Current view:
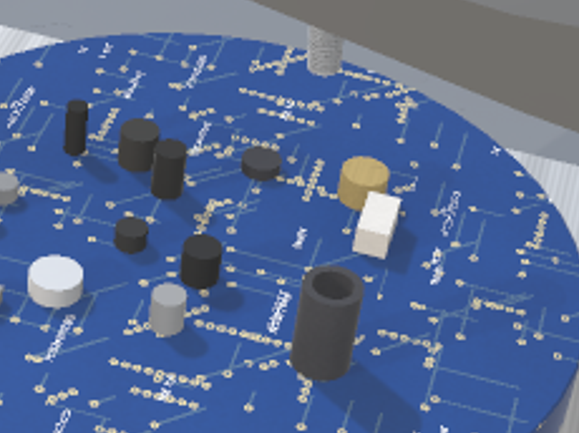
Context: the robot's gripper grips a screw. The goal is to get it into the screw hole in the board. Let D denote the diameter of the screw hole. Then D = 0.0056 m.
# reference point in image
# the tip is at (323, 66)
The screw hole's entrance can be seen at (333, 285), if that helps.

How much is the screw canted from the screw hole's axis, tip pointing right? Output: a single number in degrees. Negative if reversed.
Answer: 4
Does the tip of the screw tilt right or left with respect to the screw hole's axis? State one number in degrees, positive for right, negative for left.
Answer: 4
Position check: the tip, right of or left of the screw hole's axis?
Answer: Left
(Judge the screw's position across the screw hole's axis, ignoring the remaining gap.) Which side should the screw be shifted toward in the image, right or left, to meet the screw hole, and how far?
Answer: Right, 5.6 mm
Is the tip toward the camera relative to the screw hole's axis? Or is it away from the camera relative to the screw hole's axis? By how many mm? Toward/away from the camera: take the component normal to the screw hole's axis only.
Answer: 10.7 mm toward
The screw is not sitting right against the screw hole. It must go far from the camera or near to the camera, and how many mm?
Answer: Far from the camera, by 10.7 mm.
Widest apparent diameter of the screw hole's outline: 43 px
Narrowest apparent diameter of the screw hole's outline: 28 px
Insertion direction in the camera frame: [-0.15, 0.80, 0.58]
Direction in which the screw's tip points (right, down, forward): [-0.06, 0.75, 0.65]
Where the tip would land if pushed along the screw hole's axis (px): (280, 332)
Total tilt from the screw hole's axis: 7°
